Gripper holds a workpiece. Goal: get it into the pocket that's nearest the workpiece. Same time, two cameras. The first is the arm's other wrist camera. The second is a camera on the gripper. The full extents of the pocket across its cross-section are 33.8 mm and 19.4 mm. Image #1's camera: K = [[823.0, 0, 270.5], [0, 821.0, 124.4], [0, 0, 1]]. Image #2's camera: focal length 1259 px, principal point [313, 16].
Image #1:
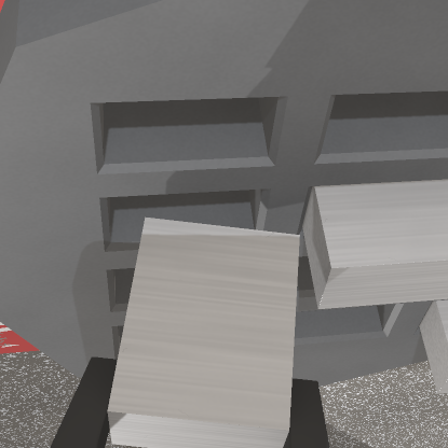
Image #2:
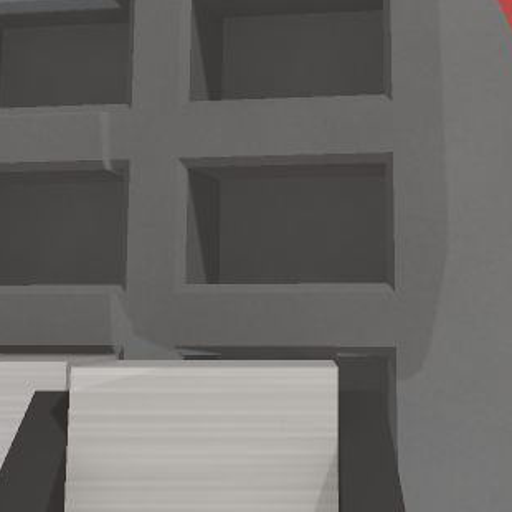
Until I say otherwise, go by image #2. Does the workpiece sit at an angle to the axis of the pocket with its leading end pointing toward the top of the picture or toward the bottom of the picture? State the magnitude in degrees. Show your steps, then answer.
Leading end at [225, 422]
30 mm back along its center line: [210, 438]
If it were straight, that would be at [163, 441]
The difference has a component of 3.6 px toward the top of the picture
At about 8.03 px/mm, that's 3.6 / 8.03 = 0.4 mm
Its back end leans asin(0.4 / 30) = 1° that way, so its leading end points toward the bottom of the picture
Answer: Down, 1 degree

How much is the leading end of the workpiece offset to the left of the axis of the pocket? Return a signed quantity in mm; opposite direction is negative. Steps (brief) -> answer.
Leading end at [225, 422], pocket at [282, 419]
Gap along the axis ≈ 7.5 mm
Pushed straight in, it lands at [238, 418]
Its miss has a component of 43.6 px to the left
Scale that way ≈ 6.11 px/mm
Offset = 43.6 / 6.11 = 7.1 mm
Answer: 7.1

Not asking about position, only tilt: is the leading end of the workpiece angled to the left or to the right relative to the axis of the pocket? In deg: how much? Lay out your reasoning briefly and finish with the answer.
Leading end at [225, 422]
30 mm back along its center line: [210, 438]
If it were straight, that would be at [163, 441]
The difference has a component of 44.7 px to the right
At about 7.33 px/mm, that's 44.7 / 7.33 = 6.1 mm
Its back end leans asin(6.1 / 30) = 12° that way, so its leading end points to the left
Answer: Left, 12 degrees
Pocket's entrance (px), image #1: [185, 221]
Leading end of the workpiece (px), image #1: [220, 248]
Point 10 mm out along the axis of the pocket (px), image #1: [188, 260]
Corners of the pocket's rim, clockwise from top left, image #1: [106, 201], [263, 192], [255, 239], [110, 248]
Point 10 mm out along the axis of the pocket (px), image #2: [266, 424]
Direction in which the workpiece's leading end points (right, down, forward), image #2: [0.00, 0.24, 0.97]
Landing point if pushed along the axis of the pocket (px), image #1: [216, 219]
